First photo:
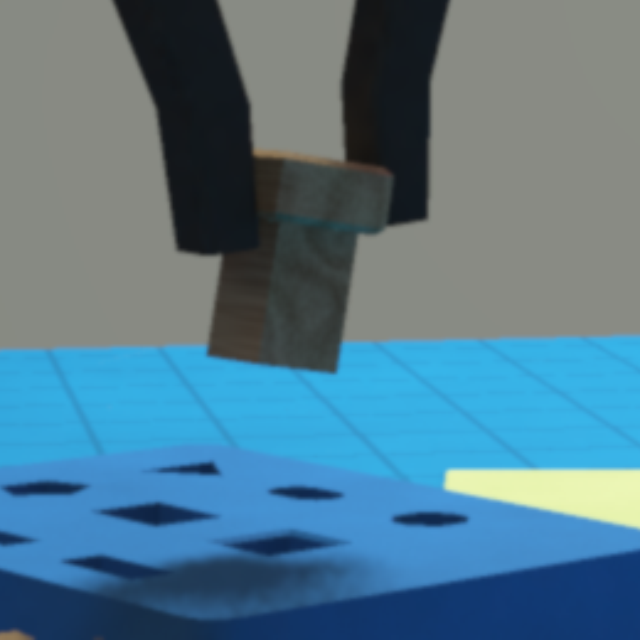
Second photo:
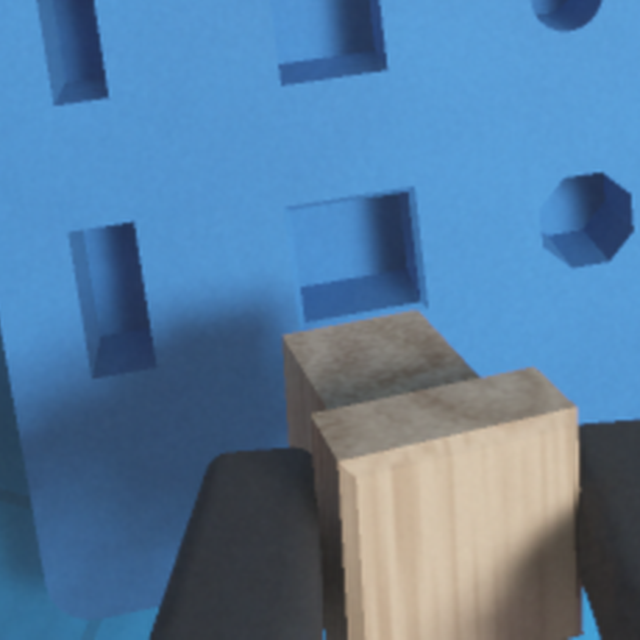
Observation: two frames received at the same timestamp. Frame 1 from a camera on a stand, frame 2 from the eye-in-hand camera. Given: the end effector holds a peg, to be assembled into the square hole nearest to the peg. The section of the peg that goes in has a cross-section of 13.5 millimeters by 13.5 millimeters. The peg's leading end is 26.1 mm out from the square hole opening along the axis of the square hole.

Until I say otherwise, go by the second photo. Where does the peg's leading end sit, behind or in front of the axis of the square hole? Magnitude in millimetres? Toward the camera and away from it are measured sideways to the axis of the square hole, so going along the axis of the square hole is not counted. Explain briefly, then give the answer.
The second photo: tip at [354, 388], square hole at [357, 259]
The first photo: tip at [271, 365], square hole at [279, 542]
Let g be the gap along the axis, d the offset away from the second photo's camera, and s the offset to the right in the second photo
s ≈ -3.9 mm
In the second photo it looks 11.5 mm out along the axis: 0.38 g + 0.93 d + 0.03 s = 11.5
In the first photo it looks 25.0 mm out along the axis: 0.98 g - 0.13 d + 0.13 s = 25.0
Solving: g = 26.3 mm, d = 1.8 mm
=> behind, 1.8 mm

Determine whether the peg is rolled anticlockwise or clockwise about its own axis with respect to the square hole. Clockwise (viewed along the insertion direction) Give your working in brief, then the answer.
Across its tip, its midline runs from [286, 403] to [420, 375]
Matched to the square hole, that would run from [286, 407] to [420, 370]
So it's rolled about 4° clockwise
=> clockwise

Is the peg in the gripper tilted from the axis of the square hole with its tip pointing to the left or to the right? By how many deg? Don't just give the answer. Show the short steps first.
Tip at [354, 388]
30 mm back along its center line: [471, 559]
If it were straight, that would be at [400, 581]
The difference has a component of 74.4 px to the right
At about 13.72 px/mm, that's 74.4 / 13.72 = 5.4 mm
Its rear end leans asin(5.4 / 30) = 10° that way, so its tip points to the left
=> left, 10°

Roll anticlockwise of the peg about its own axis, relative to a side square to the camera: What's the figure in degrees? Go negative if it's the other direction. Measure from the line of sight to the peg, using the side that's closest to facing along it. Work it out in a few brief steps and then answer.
Across its tip, its midline runs from [286, 403] to [420, 375]
Square to the camera, that would run from [296, 433] to [411, 345]
So it's rolled about 29° clockwise
=> -29
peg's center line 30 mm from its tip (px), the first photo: [303, 158]
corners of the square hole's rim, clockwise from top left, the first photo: [211, 541], [288, 529], [347, 542], [269, 554]
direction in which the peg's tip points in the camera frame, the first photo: [-0.13, 0.98, -0.12]
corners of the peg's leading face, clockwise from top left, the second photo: [281, 335], [417, 309], [423, 439], [290, 470]
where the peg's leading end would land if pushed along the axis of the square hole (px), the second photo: [329, 284]
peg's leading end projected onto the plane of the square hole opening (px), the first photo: [269, 547]
